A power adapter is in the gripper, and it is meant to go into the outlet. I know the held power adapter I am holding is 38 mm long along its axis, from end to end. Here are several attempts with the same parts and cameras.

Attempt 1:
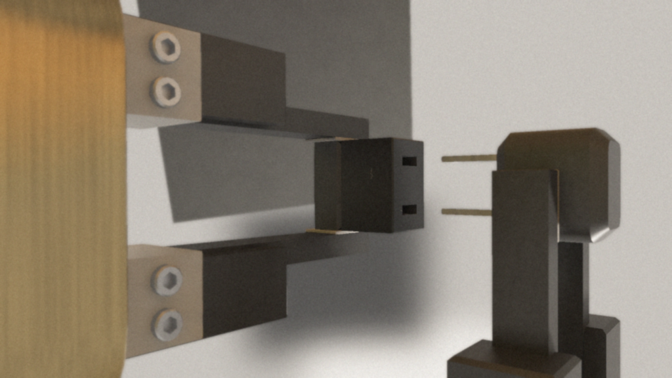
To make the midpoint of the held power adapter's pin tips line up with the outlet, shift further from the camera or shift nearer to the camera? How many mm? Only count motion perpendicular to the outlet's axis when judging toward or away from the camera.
0 mm
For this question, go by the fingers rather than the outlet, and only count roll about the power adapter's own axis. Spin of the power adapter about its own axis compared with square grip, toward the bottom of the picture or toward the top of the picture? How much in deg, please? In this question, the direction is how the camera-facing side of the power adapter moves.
0°
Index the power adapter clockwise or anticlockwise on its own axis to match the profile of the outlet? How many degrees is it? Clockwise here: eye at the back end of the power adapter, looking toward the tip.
0°
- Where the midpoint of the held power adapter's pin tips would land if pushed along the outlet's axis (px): [408, 185]
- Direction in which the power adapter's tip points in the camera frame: [-0.80, -0.01, 0.61]

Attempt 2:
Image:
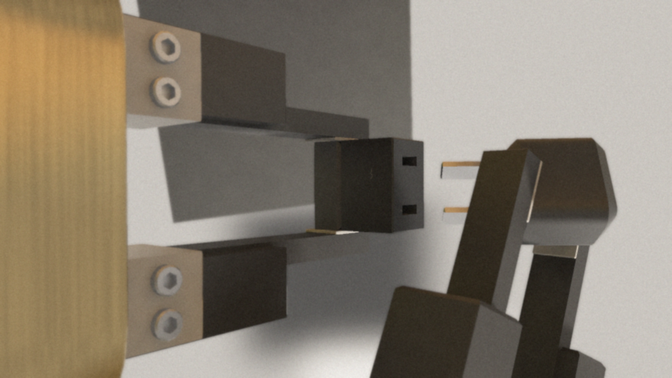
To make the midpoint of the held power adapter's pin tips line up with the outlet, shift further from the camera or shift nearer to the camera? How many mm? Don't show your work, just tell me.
Further, 2 mm
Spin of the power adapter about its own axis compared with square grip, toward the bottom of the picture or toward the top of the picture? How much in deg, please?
Down, 1°
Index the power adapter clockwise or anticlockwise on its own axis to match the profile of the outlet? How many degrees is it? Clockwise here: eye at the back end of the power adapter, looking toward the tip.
Anticlockwise, 30°
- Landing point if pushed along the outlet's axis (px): [406, 192]
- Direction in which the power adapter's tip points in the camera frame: [-0.99, 0.01, 0.12]

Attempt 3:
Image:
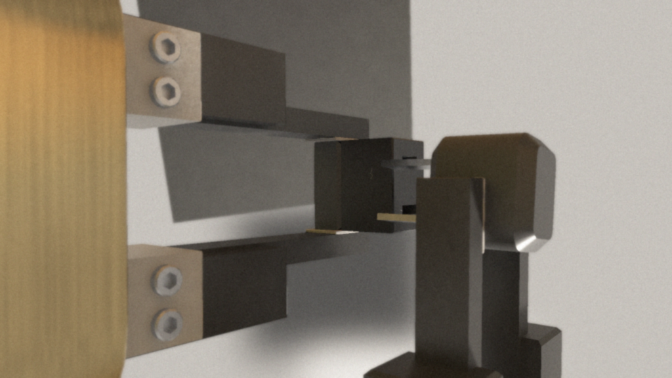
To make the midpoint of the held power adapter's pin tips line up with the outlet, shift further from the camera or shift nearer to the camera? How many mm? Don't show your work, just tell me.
Further, 12 mm
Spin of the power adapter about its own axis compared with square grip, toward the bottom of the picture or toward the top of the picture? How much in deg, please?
Up, 7°
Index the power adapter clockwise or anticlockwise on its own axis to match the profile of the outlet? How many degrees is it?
Anticlockwise, 7°
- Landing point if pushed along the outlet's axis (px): [383, 191]
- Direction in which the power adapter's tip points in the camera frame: [-0.79, -0.02, 0.61]

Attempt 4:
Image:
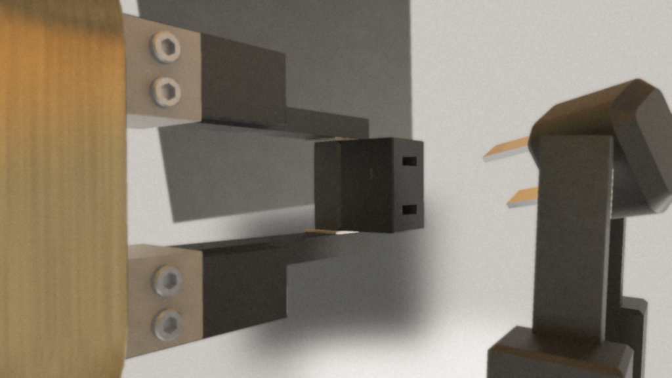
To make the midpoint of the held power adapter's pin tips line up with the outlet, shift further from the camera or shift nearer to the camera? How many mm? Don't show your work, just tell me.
Nearer, 4 mm
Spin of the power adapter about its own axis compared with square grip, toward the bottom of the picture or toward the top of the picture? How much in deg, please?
Down, 26°
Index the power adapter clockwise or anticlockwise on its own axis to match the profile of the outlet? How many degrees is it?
Clockwise, 29°
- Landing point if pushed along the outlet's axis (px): [416, 178]
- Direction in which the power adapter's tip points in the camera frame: [-0.55, 0.15, 0.82]

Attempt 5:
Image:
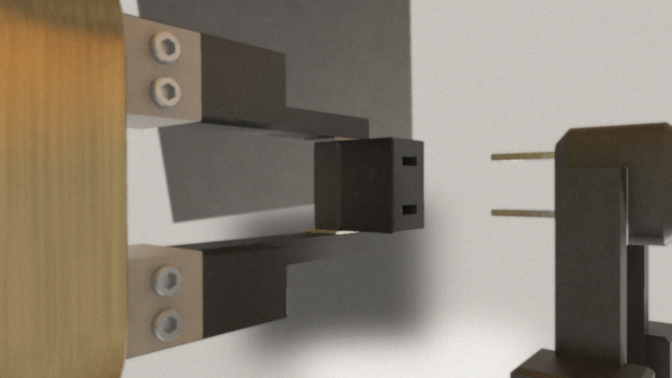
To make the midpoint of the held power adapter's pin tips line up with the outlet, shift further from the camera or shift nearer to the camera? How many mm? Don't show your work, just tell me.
0 mm
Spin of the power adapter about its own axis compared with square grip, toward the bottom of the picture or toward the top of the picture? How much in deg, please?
0°
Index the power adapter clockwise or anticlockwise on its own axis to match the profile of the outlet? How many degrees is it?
0°
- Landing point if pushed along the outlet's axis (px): [409, 185]
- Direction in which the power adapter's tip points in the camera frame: [-0.79, 0.00, 0.61]

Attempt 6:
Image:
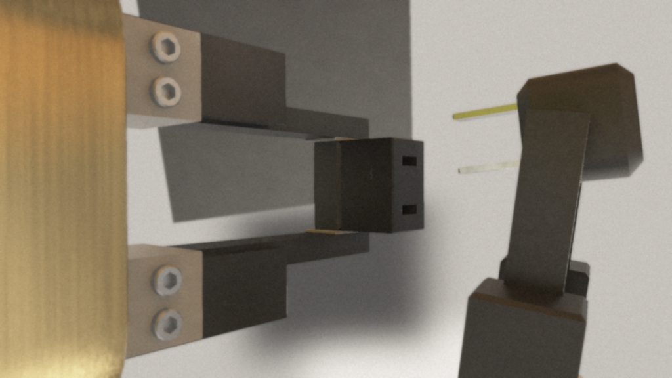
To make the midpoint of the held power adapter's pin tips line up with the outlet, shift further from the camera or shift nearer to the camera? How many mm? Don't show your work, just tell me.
Further, 2 mm
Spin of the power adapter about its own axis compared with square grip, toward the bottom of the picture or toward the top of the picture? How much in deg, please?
Up, 2°
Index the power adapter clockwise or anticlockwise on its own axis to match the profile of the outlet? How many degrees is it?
Clockwise, 2°
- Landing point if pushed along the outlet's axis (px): [404, 147]
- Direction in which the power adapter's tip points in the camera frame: [-0.89, 0.10, 0.45]

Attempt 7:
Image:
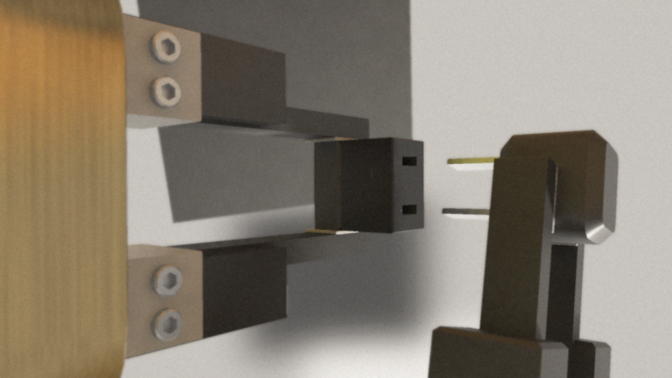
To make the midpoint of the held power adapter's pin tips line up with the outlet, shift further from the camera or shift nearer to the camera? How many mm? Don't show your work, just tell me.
Nearer, 4 mm
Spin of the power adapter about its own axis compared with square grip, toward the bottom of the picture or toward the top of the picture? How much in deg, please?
0°
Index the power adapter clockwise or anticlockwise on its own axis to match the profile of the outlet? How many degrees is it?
Anticlockwise, 13°
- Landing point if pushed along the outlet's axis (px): [417, 188]
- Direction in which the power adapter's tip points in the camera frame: [-0.79, 0.00, 0.61]

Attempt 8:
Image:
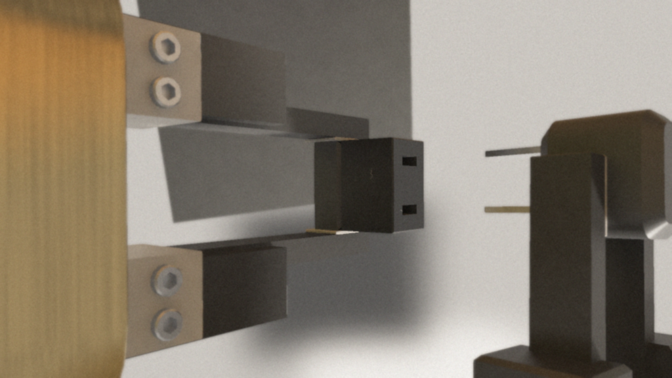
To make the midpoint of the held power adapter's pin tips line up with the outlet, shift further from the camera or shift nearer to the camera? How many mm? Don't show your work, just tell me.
Further, 2 mm
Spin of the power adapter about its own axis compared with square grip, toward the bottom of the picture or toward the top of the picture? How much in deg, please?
0°
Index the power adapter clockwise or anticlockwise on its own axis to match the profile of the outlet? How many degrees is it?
Anticlockwise, 4°
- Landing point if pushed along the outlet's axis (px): [406, 183]
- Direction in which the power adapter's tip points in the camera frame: [-0.68, 0.03, 0.73]
